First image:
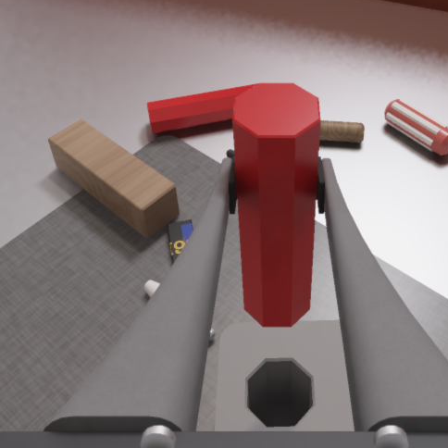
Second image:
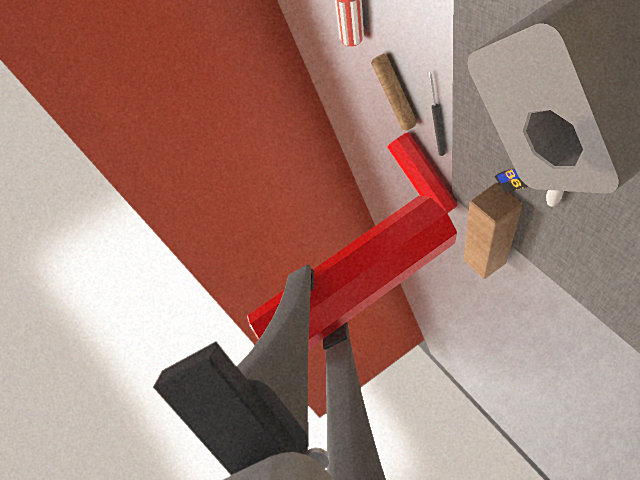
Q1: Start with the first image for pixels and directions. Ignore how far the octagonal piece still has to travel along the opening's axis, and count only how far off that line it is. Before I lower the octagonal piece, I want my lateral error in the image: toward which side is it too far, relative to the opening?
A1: The left.

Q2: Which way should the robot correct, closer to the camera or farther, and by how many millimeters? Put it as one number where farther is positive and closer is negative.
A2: -4.8 mm

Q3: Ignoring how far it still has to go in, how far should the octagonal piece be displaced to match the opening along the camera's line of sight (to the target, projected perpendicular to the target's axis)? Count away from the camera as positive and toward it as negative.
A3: -4.8 mm

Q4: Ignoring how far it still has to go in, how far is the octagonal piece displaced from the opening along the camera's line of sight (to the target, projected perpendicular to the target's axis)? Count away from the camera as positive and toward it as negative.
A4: +4.8 mm
